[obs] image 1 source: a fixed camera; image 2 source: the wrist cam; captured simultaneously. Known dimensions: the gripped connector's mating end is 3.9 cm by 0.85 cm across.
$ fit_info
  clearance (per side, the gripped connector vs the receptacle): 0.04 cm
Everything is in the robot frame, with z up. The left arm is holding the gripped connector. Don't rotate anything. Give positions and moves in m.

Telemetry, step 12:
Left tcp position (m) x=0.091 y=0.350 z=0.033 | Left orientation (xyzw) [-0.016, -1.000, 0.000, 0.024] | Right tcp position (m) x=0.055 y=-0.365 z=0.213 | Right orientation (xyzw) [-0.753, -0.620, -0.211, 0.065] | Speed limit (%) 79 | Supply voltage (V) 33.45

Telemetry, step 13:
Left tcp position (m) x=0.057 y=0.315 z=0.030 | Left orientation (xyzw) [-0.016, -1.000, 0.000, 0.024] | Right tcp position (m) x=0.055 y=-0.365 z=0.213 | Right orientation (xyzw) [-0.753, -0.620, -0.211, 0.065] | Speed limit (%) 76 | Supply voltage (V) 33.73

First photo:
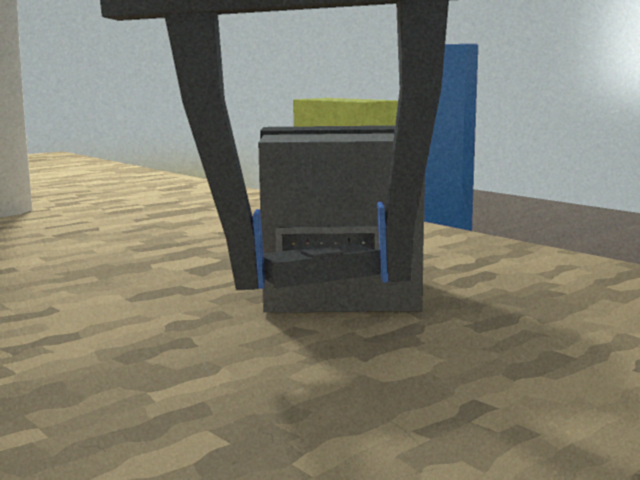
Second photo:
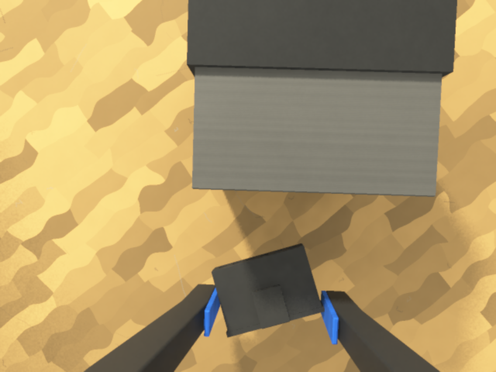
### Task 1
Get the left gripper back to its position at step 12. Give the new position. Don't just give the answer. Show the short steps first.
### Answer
Now at x=0.057 y=0.315 z=0.030
Move by x=0.034 y=0.035 z=0.003
x: 0.057 + 0.034 = 0.091
y: 0.315 + 0.035 = 0.350
z: 0.030 + 0.003 = 0.033
Answer: x=0.091 y=0.350 z=0.033
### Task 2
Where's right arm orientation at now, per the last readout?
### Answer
[-0.753, -0.620, -0.211, 0.065]
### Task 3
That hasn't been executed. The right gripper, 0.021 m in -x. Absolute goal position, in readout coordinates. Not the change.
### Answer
x=0.034 y=-0.365 z=0.213
